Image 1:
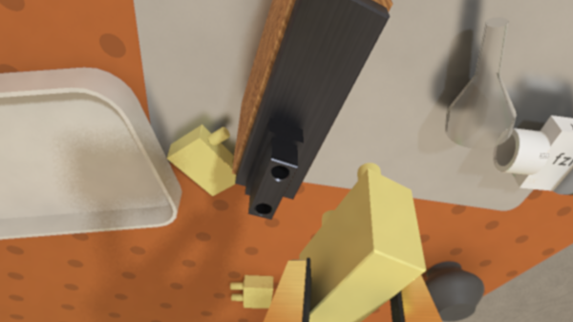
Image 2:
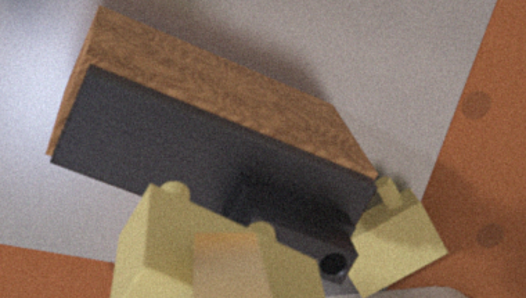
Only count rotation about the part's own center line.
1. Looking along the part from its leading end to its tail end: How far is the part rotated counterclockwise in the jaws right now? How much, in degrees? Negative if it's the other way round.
29
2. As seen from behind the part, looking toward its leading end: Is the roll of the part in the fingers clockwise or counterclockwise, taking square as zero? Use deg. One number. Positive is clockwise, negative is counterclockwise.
29
